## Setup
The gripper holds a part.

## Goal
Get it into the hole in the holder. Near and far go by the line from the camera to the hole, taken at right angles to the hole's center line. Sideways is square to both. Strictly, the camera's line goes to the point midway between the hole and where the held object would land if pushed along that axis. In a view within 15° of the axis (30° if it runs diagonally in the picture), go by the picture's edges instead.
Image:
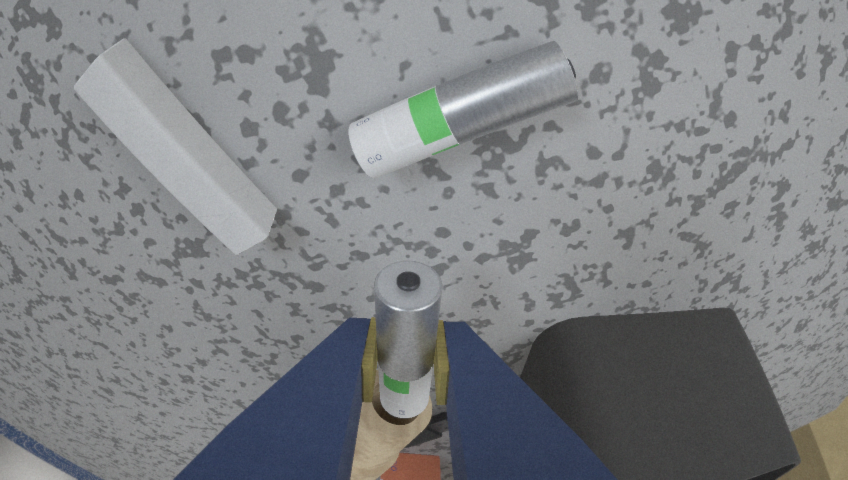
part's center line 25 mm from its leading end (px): x=406, y=350
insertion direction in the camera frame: [-0.40, 0.68, 0.61]
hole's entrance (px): x=396, y=401
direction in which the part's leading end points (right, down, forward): [-0.06, 0.74, 0.67]
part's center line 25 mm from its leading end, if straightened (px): x=440, y=354
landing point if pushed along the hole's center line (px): x=395, y=407
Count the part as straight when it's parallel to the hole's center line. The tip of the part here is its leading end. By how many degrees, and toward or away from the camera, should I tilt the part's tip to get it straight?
11 degrees, toward the camera.
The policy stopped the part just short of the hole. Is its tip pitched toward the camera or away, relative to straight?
Its tip is pitched away from the camera.
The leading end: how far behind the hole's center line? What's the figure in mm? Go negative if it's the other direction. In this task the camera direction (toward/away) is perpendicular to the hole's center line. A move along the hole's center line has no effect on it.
-1.8
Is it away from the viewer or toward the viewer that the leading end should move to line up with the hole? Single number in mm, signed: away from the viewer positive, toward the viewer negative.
1.8
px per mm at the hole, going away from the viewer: 2.7
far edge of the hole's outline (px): x=409, y=385
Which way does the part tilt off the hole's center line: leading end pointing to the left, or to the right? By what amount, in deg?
17° right
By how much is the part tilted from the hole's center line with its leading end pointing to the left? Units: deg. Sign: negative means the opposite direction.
-17
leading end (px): x=404, y=397
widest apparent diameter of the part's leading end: 49 px
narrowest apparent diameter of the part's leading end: 42 px
